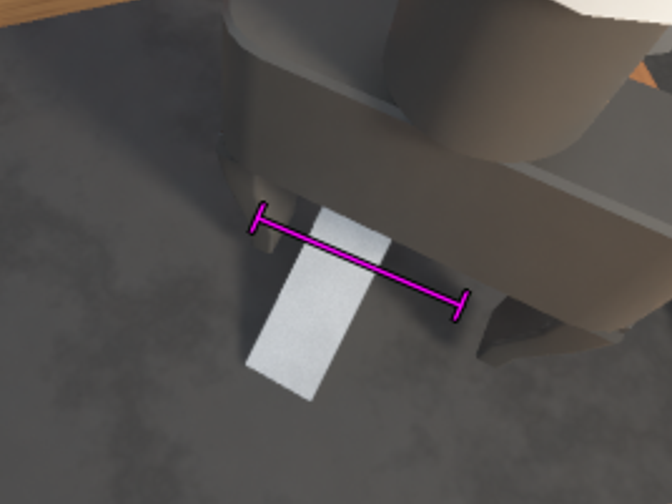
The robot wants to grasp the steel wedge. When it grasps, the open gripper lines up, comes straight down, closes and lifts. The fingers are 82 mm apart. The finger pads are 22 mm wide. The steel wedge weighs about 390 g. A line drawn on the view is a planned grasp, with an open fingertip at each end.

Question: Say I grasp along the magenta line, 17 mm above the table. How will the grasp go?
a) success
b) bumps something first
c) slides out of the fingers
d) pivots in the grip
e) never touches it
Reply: a
